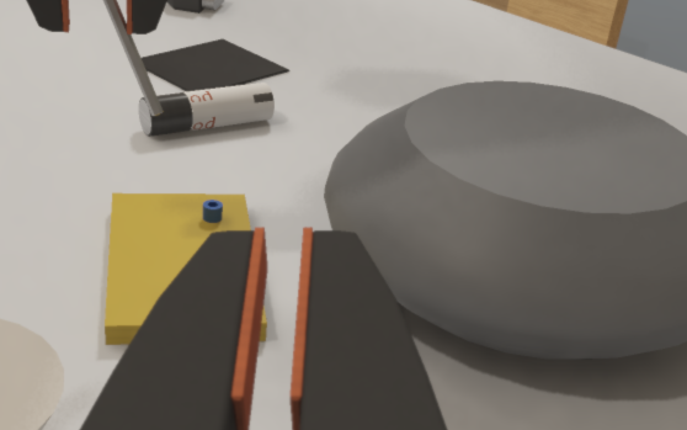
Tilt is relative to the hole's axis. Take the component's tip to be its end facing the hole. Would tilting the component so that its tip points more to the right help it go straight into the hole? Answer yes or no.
no
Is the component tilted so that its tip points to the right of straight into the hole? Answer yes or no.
yes
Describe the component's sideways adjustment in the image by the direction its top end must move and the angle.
Right, 23°
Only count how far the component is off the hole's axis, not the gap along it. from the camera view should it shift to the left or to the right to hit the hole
to the right
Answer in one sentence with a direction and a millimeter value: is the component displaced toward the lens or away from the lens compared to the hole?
It is displaced 23.9 mm toward the lens.
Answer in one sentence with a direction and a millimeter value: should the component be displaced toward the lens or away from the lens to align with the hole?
It should be displaced 23.9 mm away from the lens.
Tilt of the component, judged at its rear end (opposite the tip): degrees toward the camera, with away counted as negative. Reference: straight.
-14°
